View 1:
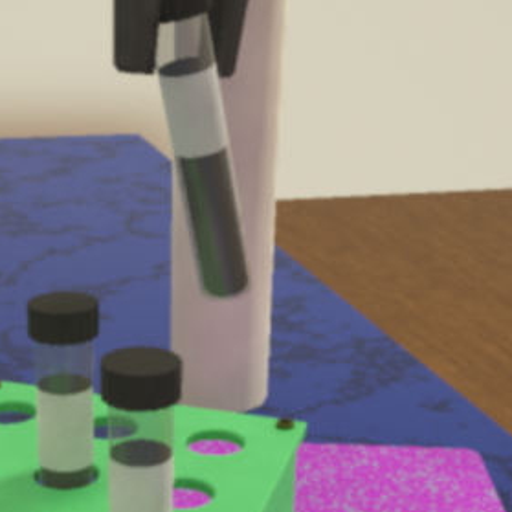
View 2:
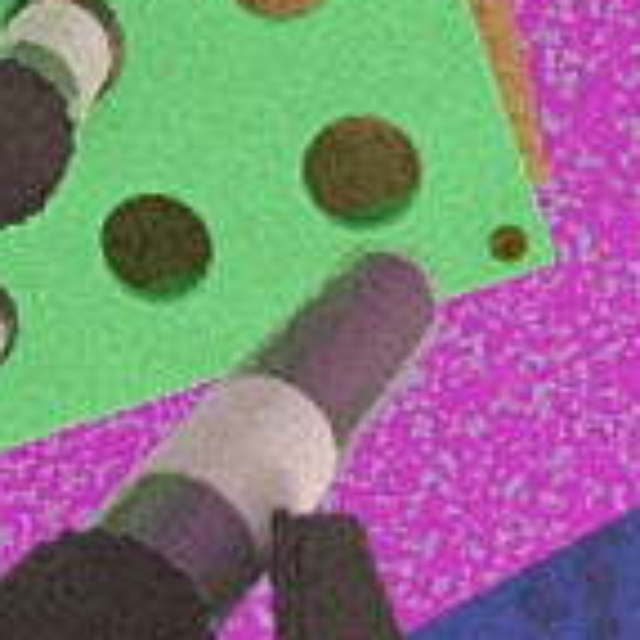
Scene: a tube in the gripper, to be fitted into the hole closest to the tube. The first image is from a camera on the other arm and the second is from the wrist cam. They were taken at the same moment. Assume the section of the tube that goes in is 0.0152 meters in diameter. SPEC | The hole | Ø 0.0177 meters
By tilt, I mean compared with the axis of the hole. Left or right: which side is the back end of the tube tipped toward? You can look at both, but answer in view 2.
Left
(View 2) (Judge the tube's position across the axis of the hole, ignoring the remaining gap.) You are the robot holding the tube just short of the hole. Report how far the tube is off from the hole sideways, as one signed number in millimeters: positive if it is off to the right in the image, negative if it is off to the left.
+4.6 mm
